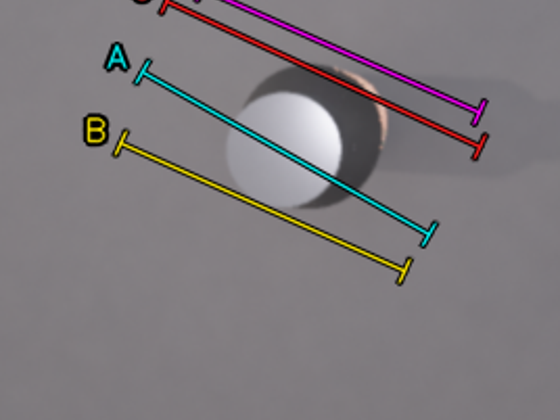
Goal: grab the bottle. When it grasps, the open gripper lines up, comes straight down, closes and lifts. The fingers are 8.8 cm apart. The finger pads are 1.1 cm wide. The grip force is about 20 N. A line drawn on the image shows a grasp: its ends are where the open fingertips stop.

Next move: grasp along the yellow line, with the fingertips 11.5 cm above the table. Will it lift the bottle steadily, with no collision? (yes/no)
no
